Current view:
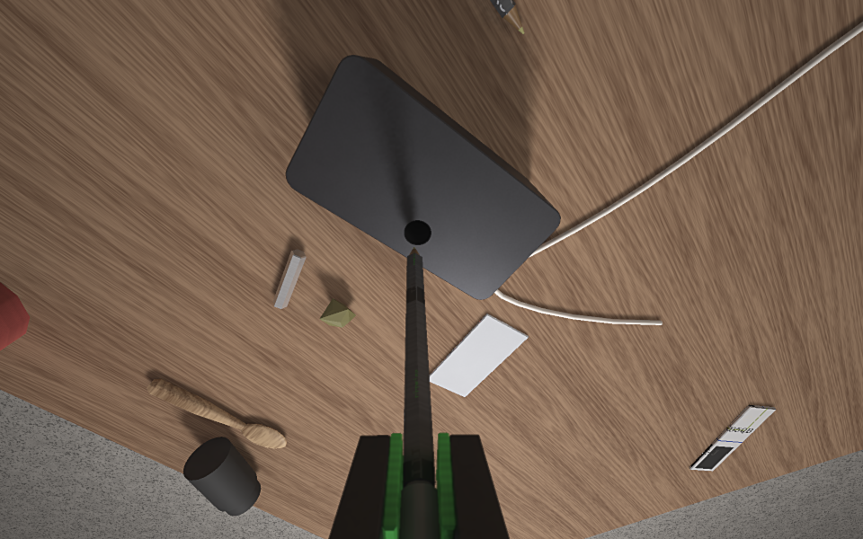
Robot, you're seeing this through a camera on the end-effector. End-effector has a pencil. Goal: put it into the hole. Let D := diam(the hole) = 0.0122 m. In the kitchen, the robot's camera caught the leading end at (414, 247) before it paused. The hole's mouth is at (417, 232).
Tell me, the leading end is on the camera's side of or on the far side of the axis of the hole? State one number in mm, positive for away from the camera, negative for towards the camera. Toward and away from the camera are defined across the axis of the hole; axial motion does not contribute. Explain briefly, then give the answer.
Leading end at (414, 247), hole at (417, 232)
Gap along the axis ≈ 1.9 mm
Pushed straight in, it lands at (414, 245)
Its miss has a component of 13.0 px away from the camera
Scale that way ≈ 2.02 px/mm
Offset = 13.0 / 2.02 = 6.4 mm
Answer: 6.4
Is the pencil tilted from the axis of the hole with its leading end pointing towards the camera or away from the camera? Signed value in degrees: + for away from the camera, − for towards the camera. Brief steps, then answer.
If it were straight, the pencil would be seen about 27° from end-on
It's seen about 29° from end-on
Its back end leans 29 - 27 = 2° away from the camera, so its leading end points towards the camera
Answer: -2
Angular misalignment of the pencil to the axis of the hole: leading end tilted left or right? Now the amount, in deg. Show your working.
Leading end at (414, 247)
50 mm back along its center line: (415, 321)
If it were straight, that would be at (410, 318)
The difference has a component of 4.9 px right
At about 3.1 px/mm, that's 4.9 / 3.1 = 1.6 mm
Its back end leans asin(1.6 / 50) = 2° that way, so its leading end points left
Answer: Left, 2°
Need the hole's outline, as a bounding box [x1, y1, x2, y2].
[403, 220, 431, 245]
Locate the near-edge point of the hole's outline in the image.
(418, 220)
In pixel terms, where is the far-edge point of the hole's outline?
(417, 245)
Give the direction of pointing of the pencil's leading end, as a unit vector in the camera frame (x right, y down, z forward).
[-0.05, -0.53, 0.84]
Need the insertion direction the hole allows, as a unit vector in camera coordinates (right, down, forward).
[-0.02, -0.51, 0.86]
